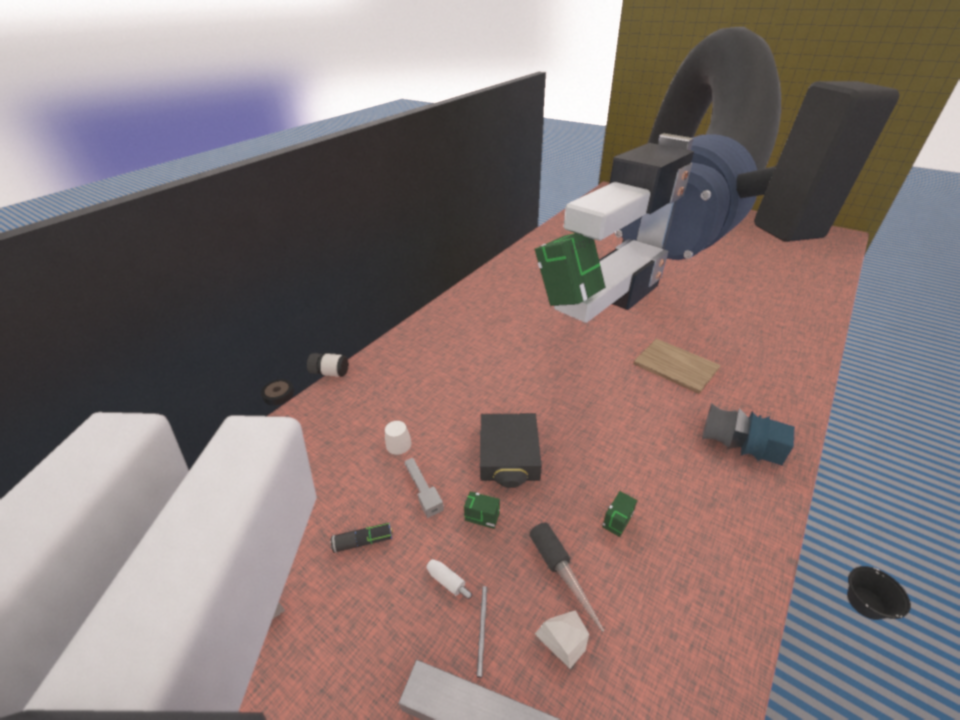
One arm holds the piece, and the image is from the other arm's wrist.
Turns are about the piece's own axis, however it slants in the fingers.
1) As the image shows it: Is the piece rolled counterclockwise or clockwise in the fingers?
Counterclockwise

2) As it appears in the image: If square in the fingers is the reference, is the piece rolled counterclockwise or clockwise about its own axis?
Counterclockwise

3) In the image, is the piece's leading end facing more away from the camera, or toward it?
Toward

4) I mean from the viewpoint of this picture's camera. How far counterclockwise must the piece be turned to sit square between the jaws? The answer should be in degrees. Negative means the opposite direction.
-26

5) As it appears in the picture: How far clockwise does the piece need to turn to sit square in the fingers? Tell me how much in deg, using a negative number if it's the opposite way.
+26
